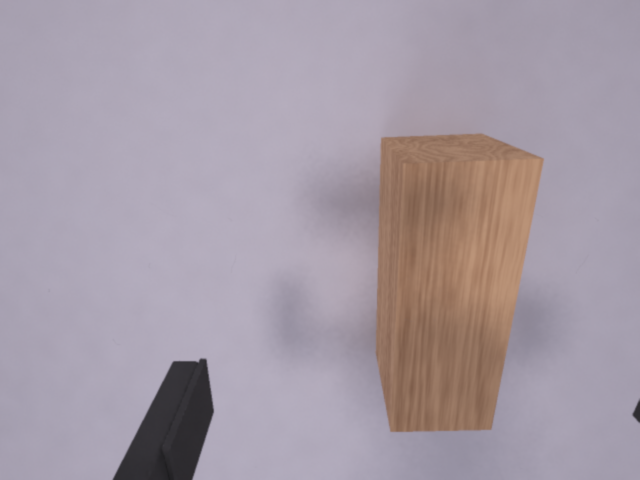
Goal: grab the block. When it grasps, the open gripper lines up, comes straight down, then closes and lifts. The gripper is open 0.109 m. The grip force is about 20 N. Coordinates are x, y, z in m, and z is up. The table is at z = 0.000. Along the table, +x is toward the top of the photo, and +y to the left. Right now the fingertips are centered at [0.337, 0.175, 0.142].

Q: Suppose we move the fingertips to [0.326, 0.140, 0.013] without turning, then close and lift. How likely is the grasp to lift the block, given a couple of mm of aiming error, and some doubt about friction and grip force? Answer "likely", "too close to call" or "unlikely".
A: likely

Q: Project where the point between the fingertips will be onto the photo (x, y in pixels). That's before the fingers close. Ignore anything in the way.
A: [431, 232]

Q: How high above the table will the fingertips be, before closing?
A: 0.013 m
